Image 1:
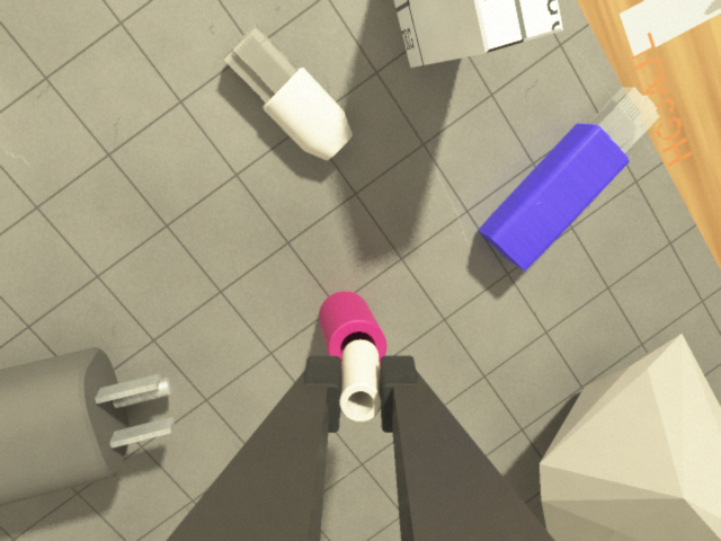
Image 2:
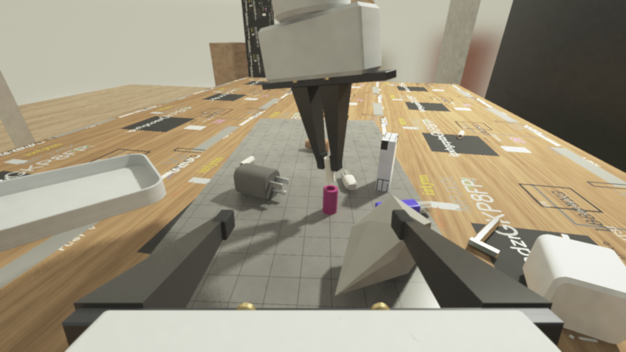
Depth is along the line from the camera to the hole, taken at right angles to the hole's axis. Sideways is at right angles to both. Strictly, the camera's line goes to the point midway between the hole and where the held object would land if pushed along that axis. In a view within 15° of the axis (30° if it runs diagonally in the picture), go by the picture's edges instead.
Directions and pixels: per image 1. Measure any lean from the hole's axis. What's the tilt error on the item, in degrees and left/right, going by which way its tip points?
8.7° right

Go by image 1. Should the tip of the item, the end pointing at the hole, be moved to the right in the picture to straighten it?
No

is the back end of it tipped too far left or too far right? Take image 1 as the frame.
left

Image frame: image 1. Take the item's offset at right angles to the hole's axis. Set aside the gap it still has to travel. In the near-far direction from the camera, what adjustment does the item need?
Move it farther from the camera.

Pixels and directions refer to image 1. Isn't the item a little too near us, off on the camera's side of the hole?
Yes

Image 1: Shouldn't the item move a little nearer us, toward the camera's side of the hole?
No
